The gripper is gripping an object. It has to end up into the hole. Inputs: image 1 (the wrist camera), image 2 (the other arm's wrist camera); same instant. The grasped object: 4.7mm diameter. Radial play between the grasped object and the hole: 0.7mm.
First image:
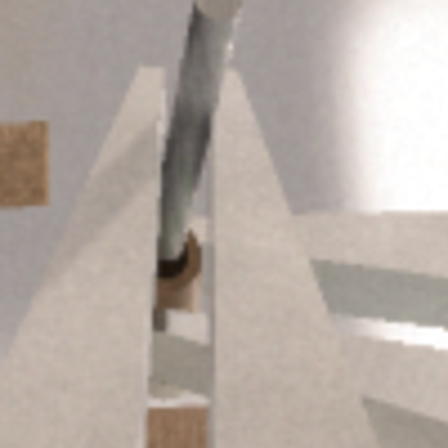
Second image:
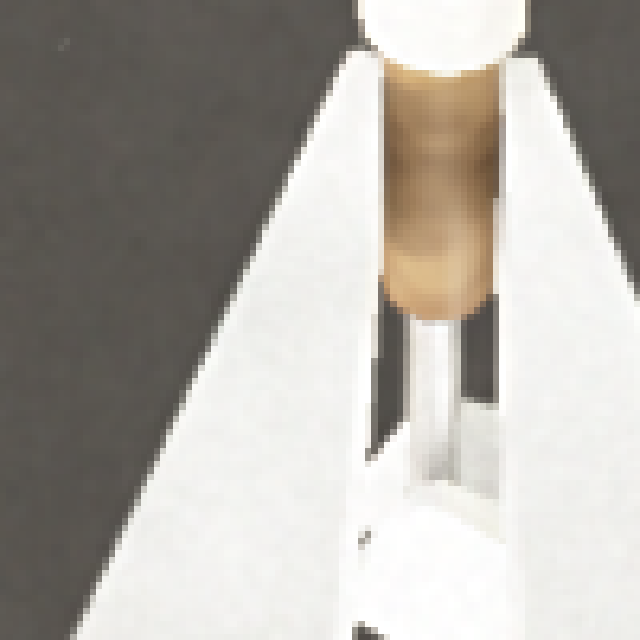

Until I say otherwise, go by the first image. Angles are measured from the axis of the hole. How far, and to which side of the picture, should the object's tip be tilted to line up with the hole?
5° to the right
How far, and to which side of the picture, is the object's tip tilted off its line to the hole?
5° to the left
